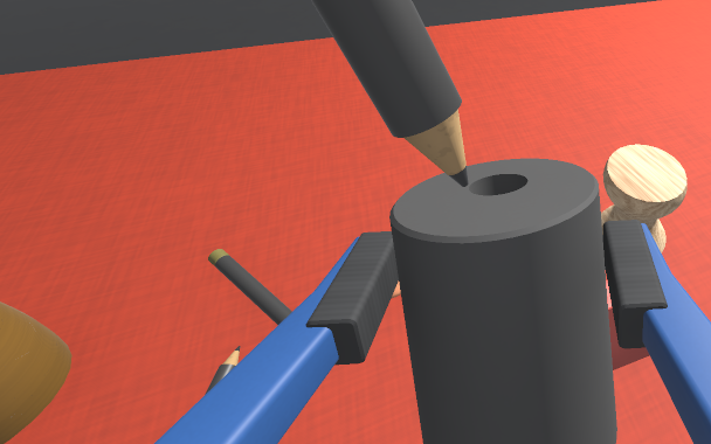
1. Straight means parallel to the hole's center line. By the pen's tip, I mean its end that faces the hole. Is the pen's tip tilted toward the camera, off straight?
No.

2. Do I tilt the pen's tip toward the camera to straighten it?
Yes.

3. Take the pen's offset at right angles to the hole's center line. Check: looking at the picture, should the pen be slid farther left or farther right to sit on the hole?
Farther right

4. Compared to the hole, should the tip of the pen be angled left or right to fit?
Left.

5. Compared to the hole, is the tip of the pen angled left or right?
Right.

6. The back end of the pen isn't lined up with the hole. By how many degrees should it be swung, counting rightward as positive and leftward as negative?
+18°

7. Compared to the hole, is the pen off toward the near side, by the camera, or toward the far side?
Toward the near side, 51.6 mm.

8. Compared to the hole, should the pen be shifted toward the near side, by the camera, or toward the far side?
Toward the far side, 51.6 mm.

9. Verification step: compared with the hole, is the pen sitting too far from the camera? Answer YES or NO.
NO
